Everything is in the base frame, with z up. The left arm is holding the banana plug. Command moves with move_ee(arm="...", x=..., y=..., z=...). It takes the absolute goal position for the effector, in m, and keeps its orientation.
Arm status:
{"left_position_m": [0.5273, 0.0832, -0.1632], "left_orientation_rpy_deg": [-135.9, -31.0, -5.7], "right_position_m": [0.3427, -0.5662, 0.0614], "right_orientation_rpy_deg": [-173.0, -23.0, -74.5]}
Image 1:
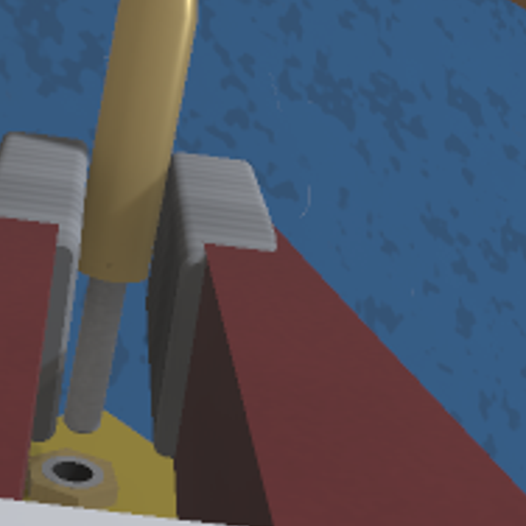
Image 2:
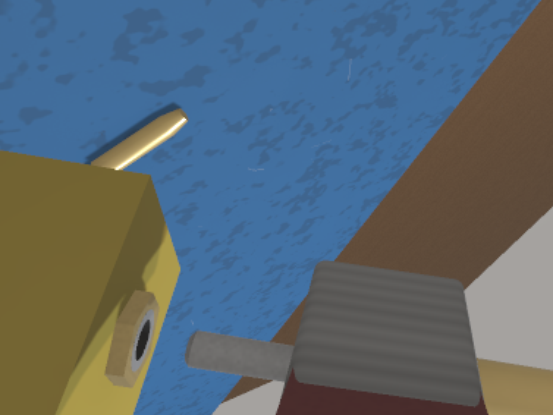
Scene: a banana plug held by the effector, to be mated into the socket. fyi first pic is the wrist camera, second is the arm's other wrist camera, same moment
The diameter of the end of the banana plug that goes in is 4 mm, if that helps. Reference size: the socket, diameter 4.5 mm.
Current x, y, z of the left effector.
[0.5273, 0.0832, -0.1632]
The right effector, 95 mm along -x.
move_ee(arm="right", x=0.2477, y=-0.5662, z=0.0614)
